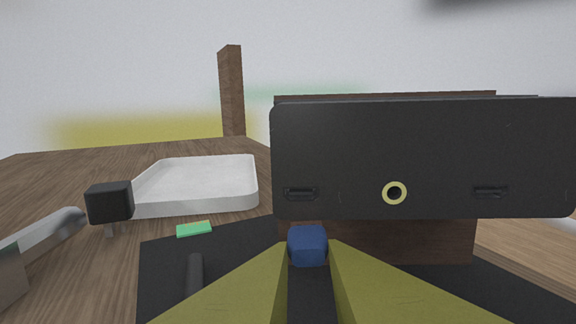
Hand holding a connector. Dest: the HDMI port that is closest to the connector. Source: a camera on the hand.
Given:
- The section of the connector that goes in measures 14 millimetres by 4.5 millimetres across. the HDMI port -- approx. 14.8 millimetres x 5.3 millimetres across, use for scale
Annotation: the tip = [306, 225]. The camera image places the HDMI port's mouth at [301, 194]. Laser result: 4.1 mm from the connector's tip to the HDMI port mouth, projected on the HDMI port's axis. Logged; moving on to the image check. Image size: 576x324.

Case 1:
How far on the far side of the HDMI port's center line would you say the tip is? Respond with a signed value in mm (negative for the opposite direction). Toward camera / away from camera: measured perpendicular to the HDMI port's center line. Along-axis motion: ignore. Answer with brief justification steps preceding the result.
Tip at [306, 225], HDMI port at [301, 194]
Gap along the axis ≈ 4.1 mm
Pushed straight in, it lands at [305, 221]
Its miss has a component of 27.5 px away from the camera
Scale that way ≈ 1.99 px/mm
Offset = 27.5 / 1.99 = 13.8 mm
Answer: +13.8
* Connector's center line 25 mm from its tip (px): [308, 255]
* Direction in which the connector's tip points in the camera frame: [0.03, -0.24, 0.97]
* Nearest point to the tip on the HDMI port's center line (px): [301, 197]
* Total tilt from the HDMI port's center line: 0 deg
